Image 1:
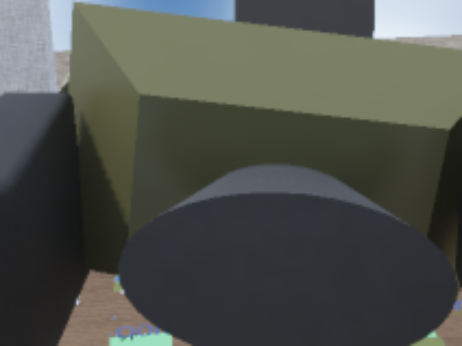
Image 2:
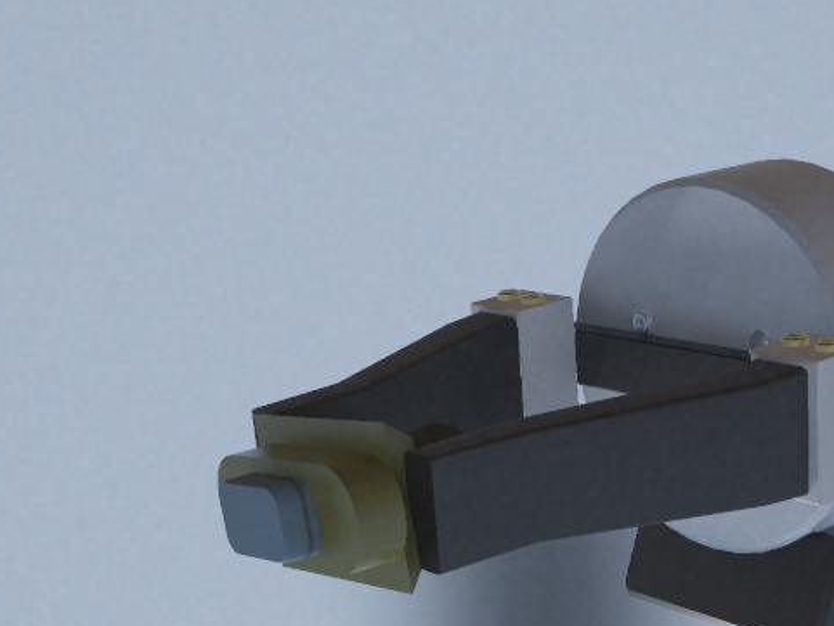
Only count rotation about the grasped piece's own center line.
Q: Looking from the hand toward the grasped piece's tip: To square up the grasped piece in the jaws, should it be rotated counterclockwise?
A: Yes

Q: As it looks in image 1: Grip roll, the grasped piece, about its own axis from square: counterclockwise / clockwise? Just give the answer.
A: Clockwise

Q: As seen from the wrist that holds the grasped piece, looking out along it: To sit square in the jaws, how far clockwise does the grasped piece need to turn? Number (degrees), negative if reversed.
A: -8.2

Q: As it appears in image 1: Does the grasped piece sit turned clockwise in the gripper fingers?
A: Yes
